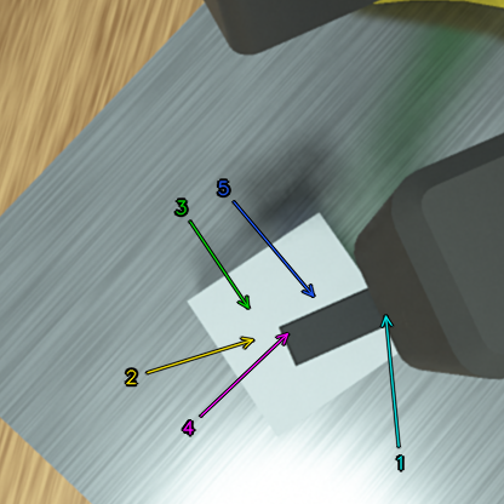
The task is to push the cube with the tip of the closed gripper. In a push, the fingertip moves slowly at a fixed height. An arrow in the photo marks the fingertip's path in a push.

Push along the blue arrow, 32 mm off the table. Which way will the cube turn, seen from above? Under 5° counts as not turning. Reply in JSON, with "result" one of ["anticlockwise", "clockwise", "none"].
{"result": "clockwise"}
